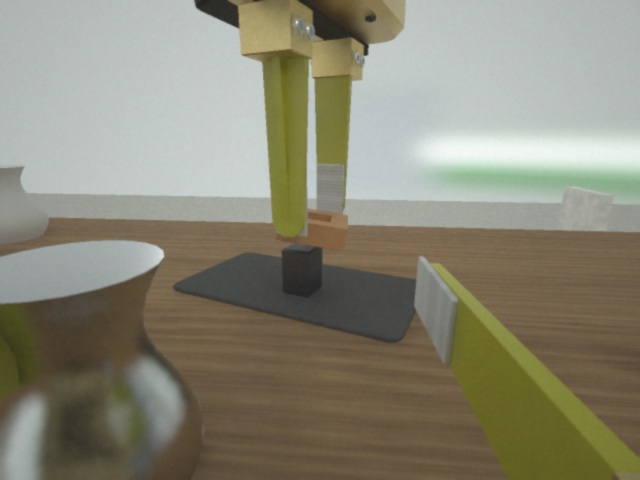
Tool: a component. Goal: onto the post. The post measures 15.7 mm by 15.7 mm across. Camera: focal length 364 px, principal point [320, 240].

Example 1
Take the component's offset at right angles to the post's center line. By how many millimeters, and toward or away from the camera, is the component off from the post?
4.1 mm toward the camera.
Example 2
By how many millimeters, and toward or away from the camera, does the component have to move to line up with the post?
4.1 mm away from the camera.
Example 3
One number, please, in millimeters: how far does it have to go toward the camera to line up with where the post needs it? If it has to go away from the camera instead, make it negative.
-4.1 mm
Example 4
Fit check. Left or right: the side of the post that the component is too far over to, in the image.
Right
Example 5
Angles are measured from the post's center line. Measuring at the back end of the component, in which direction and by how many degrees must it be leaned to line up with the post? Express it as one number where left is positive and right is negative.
+8°
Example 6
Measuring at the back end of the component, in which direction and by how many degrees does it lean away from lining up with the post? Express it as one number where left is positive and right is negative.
-8°
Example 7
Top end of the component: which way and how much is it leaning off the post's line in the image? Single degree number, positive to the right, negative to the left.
8°
